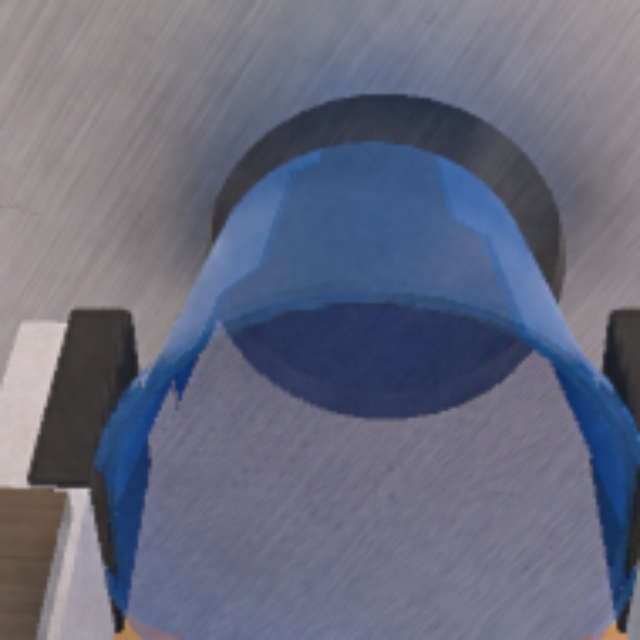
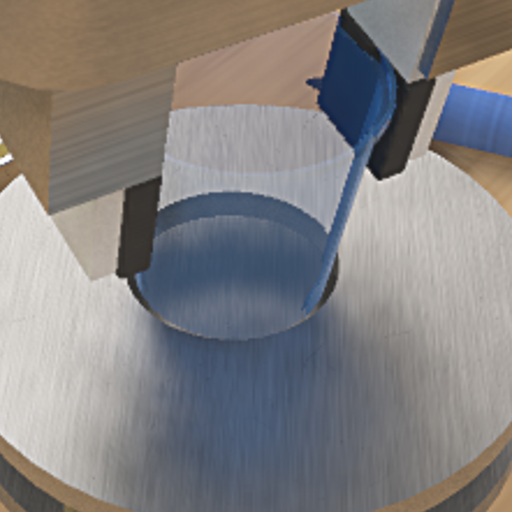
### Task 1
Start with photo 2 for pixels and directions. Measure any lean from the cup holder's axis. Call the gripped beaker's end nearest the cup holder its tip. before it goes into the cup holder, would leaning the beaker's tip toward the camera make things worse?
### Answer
no
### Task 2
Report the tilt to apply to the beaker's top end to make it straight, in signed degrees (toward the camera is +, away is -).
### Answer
-1.7°
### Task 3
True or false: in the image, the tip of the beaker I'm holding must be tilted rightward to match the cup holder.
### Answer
True
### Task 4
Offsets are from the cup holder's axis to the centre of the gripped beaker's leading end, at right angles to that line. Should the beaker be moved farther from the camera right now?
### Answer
Yes
